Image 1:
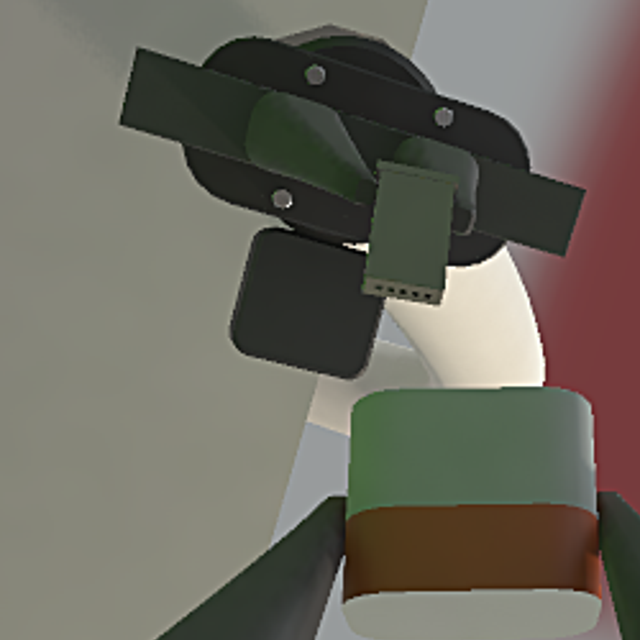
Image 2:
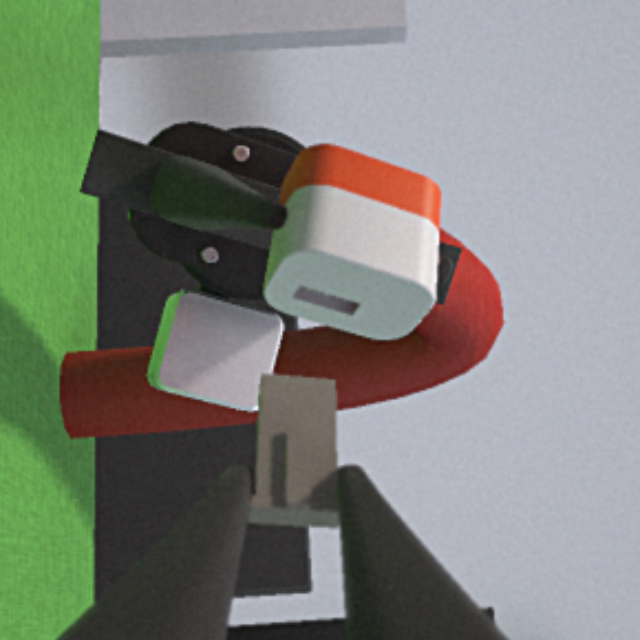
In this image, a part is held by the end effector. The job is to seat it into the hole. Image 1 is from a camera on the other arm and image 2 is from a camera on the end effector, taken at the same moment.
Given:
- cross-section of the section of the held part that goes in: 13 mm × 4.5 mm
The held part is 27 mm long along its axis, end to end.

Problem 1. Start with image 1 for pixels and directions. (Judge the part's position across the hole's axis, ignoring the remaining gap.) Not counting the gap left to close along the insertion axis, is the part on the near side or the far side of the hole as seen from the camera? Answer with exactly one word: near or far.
far

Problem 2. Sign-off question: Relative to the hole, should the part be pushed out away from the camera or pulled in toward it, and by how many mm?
In toward the camera, 15.8 mm

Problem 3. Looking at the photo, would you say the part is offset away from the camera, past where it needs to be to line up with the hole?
Yes

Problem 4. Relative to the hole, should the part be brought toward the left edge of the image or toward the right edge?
It should be brought toward the right edge.

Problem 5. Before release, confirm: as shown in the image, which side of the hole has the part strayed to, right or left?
Left

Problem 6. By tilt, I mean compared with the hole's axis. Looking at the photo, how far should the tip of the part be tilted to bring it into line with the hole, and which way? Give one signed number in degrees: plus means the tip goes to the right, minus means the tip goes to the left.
4°

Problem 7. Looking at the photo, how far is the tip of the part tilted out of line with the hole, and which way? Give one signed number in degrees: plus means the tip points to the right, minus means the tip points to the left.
-4°

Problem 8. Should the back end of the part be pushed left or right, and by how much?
Left, 4°

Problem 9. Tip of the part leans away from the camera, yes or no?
No
